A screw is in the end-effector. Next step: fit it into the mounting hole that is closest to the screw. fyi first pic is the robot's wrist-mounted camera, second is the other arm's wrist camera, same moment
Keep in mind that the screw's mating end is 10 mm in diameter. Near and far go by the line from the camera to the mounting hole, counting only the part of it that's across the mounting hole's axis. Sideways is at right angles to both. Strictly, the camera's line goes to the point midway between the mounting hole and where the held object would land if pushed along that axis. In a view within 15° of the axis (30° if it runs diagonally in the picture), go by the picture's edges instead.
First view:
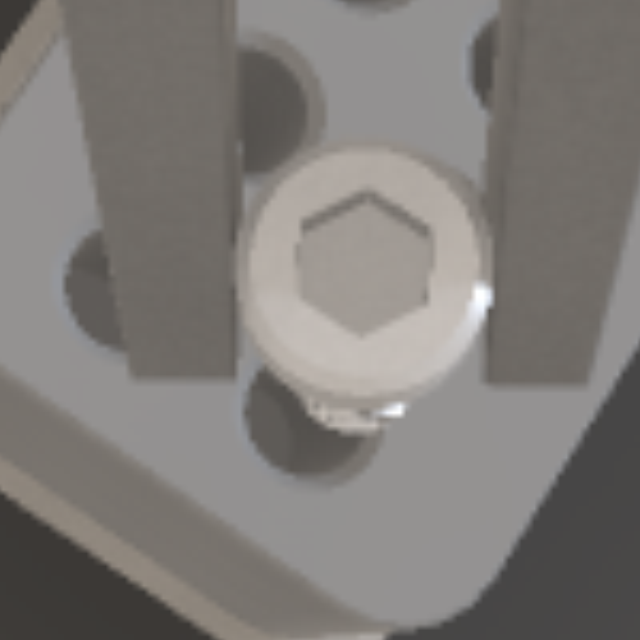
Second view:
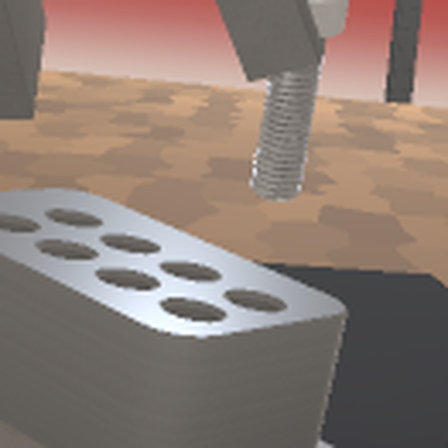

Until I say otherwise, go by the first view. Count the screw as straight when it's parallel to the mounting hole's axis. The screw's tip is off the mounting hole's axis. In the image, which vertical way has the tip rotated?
Down

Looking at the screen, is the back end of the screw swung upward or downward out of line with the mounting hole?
upward

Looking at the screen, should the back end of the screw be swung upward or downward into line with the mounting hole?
downward

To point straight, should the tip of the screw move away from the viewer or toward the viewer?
toward

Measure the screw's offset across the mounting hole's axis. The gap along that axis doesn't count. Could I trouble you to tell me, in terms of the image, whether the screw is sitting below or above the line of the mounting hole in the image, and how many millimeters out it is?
Above, 1.7 mm

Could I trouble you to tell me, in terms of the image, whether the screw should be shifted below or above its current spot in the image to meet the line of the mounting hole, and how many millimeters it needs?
Below, 1.7 mm

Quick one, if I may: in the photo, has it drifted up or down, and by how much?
Up, 1.7 mm

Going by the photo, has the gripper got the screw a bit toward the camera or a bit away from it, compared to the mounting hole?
A bit toward the camera, 3.2 mm.

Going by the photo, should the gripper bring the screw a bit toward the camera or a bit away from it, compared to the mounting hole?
A bit away from the camera, 3.2 mm.

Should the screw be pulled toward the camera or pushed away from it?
pushed
